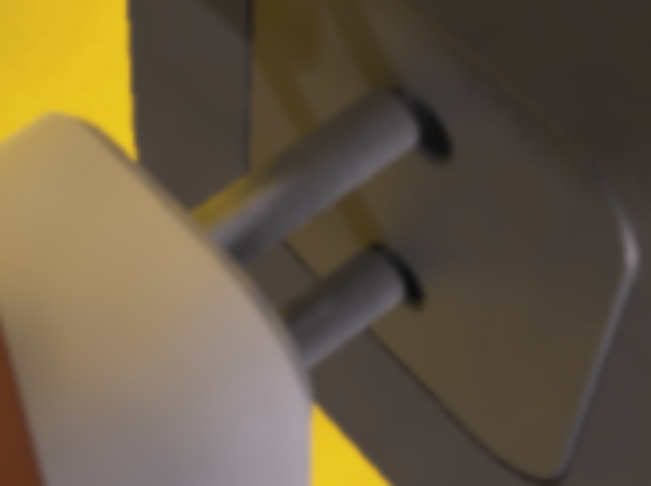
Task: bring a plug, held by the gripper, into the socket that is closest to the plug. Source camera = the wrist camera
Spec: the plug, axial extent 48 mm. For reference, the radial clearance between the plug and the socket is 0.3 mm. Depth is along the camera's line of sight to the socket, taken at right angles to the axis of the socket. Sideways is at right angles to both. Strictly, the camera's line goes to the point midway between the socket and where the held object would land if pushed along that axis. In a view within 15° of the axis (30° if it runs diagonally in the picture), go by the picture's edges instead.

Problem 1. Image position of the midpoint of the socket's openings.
(407, 206)
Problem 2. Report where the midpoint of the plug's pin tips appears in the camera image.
(392, 195)
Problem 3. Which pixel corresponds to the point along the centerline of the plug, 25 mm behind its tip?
(103, 402)
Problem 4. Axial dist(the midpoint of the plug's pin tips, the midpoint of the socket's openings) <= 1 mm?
yes
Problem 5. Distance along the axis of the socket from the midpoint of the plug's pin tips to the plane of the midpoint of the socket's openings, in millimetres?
0.2 mm
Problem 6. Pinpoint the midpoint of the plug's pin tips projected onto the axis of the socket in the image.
(406, 207)
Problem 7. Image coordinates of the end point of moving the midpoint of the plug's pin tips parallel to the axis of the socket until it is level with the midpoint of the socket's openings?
(394, 194)
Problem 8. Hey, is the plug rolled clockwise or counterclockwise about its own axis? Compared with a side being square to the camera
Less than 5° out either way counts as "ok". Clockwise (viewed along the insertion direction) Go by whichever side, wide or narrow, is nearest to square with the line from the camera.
counterclockwise
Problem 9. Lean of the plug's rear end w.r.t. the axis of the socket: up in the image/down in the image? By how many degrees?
0°
